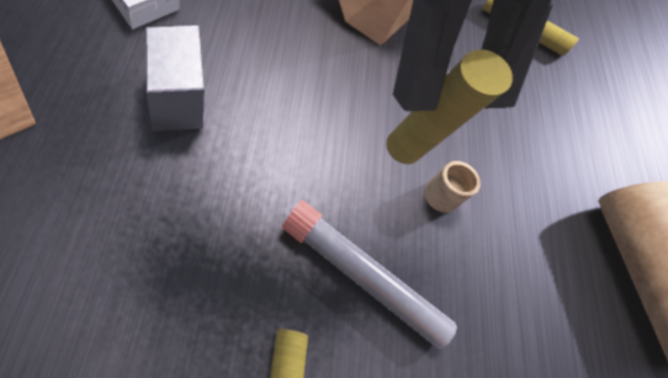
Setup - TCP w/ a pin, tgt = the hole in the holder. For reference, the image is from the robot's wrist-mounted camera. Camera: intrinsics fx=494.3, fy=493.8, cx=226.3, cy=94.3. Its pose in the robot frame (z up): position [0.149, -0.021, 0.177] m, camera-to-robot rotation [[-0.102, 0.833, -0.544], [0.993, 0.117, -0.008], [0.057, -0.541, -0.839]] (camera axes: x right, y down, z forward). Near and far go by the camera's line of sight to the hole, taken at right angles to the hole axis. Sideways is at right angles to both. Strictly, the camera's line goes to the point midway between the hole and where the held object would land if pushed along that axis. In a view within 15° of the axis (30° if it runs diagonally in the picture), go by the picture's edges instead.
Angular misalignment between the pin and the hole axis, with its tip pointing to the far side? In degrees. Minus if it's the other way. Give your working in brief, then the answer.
If it were straight, the pin would be seen about 35° from end-on
It's seen about 30° from end-on
Its rear end leans 35 - 30 = 5° to the near side, so its tip points to the far side
Answer: 5
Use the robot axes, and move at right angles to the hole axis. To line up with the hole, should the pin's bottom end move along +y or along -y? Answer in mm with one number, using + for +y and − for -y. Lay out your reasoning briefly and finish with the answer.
Move right ≈ 17.9 mm, along [0.68, 0.74, 0.00]
Move to the far side ≈ 36.1 mm, along [-0.74, 0.68, 0.00]
y: 17.9 × 0.74 + 36.1 × 0.68 = 37.8 mm
Answer: 37.8
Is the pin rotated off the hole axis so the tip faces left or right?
Left
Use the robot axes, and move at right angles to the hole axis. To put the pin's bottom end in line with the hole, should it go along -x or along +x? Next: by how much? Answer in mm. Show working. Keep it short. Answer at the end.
Move right ≈ 17.9 mm, along [0.68, 0.74, 0.00]
Move to the far side ≈ 36.1 mm, along [-0.74, 0.68, 0.00]
x: 17.9 × 0.68 + 36.1 × -0.74 = -14.5 mm
Answer: -x, 14.5 mm
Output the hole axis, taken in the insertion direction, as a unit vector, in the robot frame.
[0.00, 0.00, -1.00]
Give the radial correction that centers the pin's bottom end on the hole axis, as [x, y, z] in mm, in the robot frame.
[-14.5, 37.6, 0.0]
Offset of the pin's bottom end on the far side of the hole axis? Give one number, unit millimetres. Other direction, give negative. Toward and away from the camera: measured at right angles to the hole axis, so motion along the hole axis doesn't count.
-36.1
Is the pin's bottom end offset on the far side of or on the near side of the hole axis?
Near side
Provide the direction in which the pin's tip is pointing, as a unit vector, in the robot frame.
[-0.12, -0.01, -0.99]
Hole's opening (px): (461, 177)
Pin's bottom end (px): (404, 146)
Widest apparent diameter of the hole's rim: 33 px
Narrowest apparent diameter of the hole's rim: 25 px
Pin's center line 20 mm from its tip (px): (436, 117)
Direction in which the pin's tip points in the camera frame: [-0.05, 0.44, 0.90]
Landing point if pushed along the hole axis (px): (358, 204)
